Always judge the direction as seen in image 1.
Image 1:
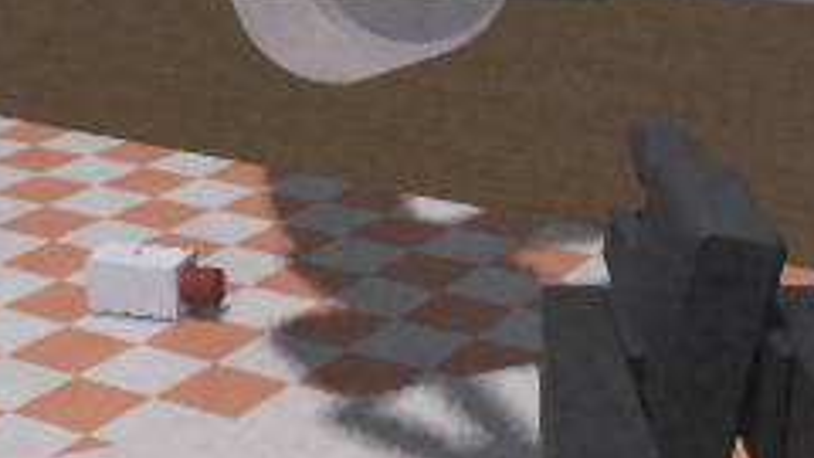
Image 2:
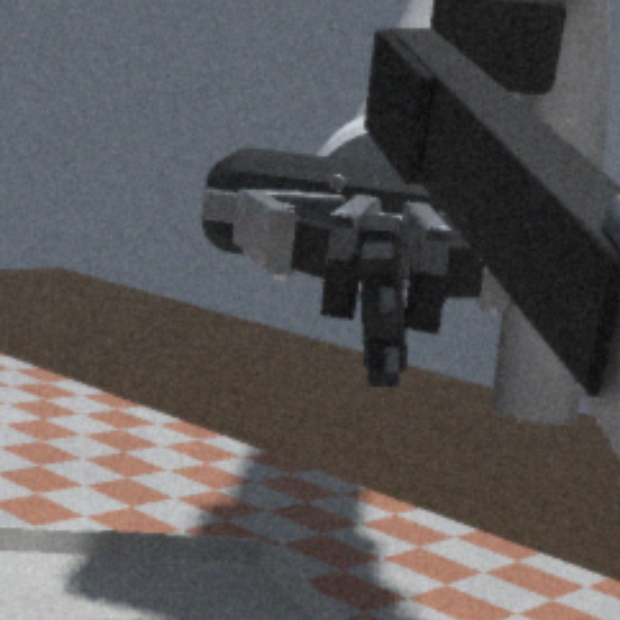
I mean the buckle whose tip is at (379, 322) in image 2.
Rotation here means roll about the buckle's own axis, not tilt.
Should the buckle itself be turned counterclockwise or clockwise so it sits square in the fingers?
counterclockwise
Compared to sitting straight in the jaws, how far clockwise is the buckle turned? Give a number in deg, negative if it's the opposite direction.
+10
